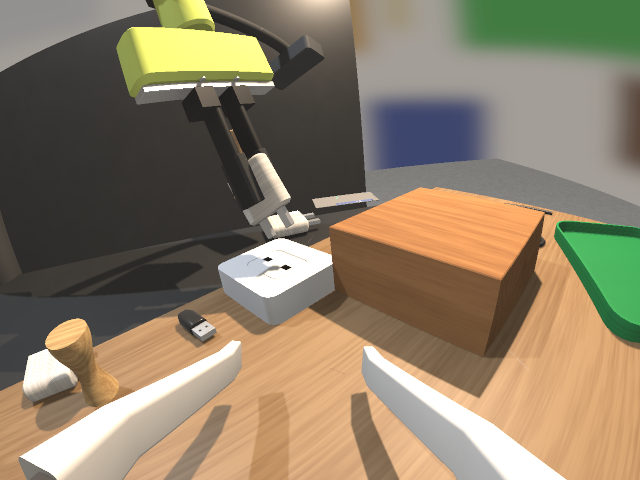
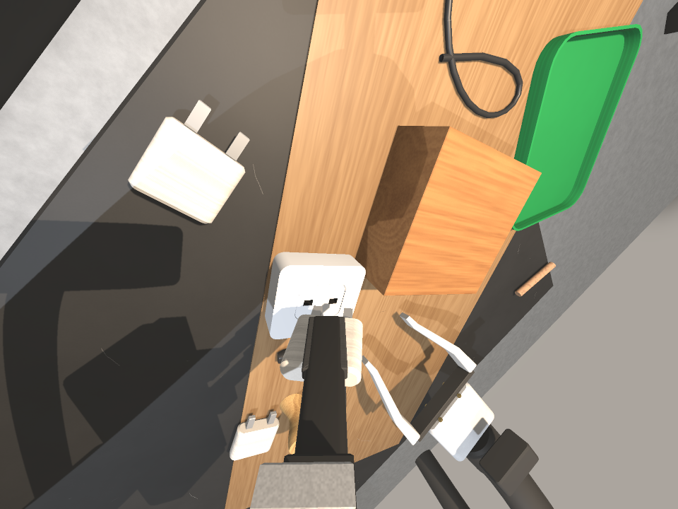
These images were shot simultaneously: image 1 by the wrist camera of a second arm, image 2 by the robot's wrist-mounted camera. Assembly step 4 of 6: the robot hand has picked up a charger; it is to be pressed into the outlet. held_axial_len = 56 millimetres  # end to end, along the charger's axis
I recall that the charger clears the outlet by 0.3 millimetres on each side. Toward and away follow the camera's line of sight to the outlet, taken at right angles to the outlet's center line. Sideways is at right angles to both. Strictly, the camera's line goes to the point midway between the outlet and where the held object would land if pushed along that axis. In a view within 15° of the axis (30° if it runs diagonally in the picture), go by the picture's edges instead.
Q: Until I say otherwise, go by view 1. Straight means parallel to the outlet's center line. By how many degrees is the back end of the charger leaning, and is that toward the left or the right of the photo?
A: 21°, toward the left.

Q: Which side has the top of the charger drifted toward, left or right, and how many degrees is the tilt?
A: Left, 21°

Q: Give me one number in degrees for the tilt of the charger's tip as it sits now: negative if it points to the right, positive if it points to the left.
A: -21°

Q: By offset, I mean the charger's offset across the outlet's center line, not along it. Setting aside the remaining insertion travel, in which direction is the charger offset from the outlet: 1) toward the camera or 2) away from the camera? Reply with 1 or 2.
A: 2

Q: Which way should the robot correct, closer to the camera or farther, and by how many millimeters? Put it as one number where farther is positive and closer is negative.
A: -6 mm

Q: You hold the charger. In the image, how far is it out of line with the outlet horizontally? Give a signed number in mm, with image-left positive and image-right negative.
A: -7 mm

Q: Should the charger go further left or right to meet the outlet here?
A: left

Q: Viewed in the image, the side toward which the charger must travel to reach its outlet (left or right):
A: Left

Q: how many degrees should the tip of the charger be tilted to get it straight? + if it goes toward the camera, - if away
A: -24°
